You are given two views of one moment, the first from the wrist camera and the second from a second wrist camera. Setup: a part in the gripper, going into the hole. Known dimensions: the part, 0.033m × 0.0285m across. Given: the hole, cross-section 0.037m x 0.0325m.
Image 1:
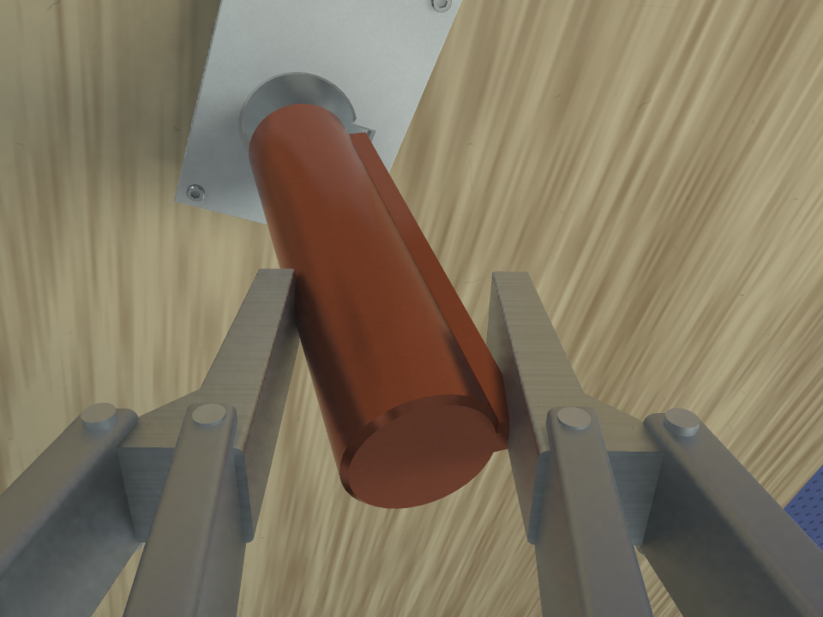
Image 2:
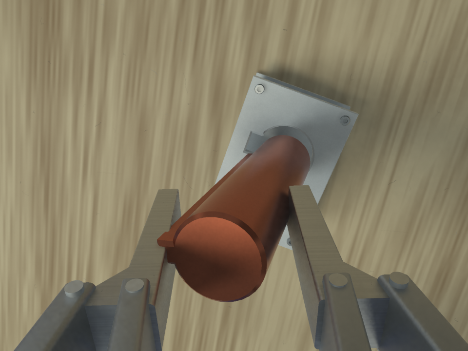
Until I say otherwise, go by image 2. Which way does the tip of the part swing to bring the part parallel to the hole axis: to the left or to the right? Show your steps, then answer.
Tip at (283,161)
50 mm back along its center line: (263,190)
If it were straight, that would be at (283,192)
The difference has a component of 20.2 px to the left
At about 2.41 px/mm, that's 20.2 / 2.41 = 8.4 mm
Its rear end leans asin(8.4 / 50) = 10° that way, so its tip points to the right
Final answer: left

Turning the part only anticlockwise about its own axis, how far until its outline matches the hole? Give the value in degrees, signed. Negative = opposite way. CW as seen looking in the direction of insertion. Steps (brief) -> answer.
Across its tip, its midline runs from (255,159) to (312,162)
Matched to the hole, that would run from (256,149) to (310,172)
So it's rolled about 21° anticlockwise
Final answer: -21
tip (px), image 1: (299,150)
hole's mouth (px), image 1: (298,129)
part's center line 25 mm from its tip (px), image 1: (317,195)
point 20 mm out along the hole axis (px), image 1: (300,162)
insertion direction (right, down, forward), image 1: [-0.13, -0.64, 0.76]
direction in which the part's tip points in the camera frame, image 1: [-0.29, -0.62, 0.73]
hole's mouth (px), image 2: (283,155)
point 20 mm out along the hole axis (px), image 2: (283,164)
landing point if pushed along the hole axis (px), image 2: (283,155)
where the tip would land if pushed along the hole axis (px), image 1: (298,129)
